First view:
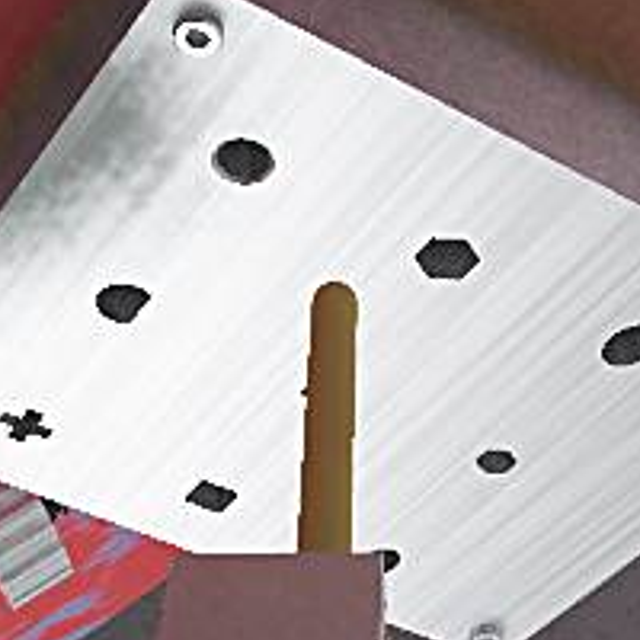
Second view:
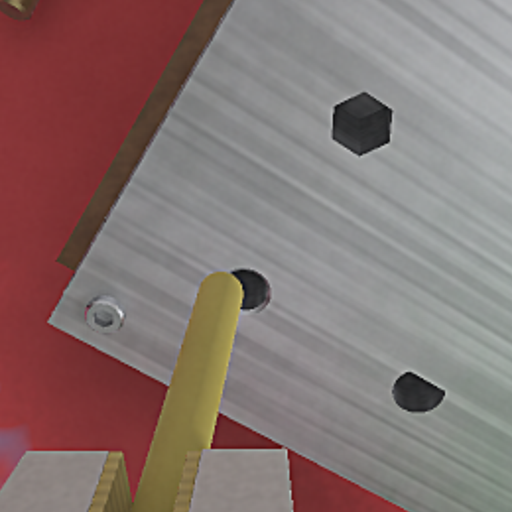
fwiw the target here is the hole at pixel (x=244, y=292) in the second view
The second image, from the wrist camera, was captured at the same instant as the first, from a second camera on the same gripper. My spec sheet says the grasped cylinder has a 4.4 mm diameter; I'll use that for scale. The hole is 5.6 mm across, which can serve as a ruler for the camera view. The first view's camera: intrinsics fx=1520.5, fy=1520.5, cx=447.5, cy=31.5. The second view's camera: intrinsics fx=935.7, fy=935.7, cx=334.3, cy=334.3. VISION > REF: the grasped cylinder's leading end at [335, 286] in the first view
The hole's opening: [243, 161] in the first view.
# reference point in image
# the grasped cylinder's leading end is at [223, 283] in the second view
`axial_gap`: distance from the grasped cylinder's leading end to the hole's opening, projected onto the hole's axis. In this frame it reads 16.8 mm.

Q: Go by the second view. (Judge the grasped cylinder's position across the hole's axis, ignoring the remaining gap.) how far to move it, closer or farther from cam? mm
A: farther, 10.2 mm
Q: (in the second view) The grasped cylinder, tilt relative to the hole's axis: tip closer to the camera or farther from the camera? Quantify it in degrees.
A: farther, 1 degree
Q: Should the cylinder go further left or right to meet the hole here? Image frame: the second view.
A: right
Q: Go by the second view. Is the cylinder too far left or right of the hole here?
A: left
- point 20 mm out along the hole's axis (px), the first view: [220, 310]
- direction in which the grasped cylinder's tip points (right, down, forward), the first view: [-0.02, -0.62, 0.78]
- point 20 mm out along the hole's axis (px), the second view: [224, 386]
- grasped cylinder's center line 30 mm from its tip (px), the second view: [174, 472]
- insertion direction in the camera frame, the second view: [0.02, -0.53, 0.85]
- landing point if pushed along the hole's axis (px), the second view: [240, 213]
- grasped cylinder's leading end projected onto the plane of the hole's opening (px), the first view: [344, 164]
